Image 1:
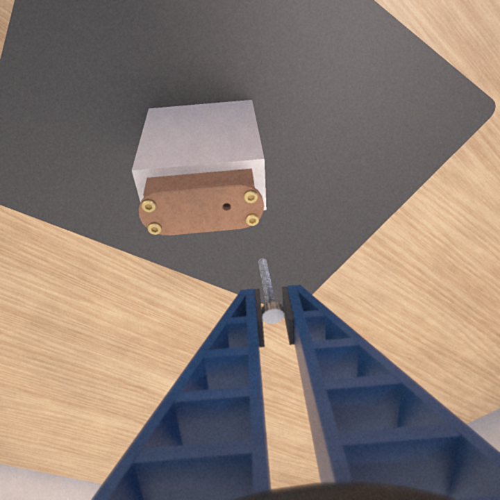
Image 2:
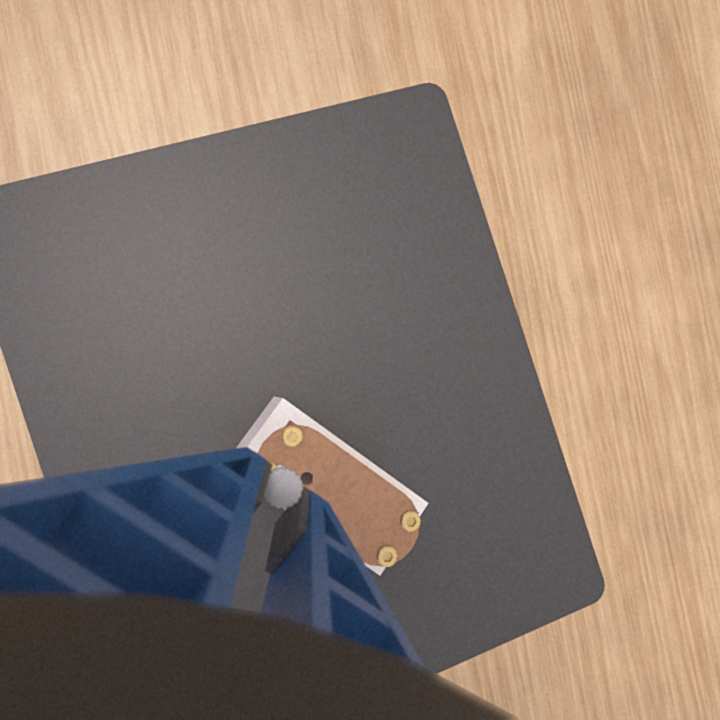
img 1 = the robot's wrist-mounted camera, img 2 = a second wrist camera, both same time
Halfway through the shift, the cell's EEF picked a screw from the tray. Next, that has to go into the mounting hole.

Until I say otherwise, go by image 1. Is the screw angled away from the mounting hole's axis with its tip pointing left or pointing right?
left
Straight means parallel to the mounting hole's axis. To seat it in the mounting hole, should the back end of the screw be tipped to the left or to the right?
left
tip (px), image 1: [262, 261]
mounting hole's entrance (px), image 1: [226, 207]
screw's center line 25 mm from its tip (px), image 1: [272, 314]
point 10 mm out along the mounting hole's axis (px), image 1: [227, 221]
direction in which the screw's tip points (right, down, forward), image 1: [-0.11, -0.65, 0.75]
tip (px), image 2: [279, 472]
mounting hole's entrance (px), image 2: [306, 478]
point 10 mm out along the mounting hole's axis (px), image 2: [310, 483]
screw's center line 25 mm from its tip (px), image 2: [282, 487]
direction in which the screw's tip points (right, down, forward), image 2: [-0.15, 0.07, 0.99]
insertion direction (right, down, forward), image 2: [-0.18, 0.05, 0.98]
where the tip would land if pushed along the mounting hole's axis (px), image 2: [273, 455]
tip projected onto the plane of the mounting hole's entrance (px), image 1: [254, 204]
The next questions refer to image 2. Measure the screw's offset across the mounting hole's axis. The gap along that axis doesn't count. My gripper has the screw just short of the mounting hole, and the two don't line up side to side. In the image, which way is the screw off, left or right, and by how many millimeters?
Left, 10 mm
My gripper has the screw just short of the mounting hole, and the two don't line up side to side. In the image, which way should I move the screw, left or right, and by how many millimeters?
Right, 10 mm
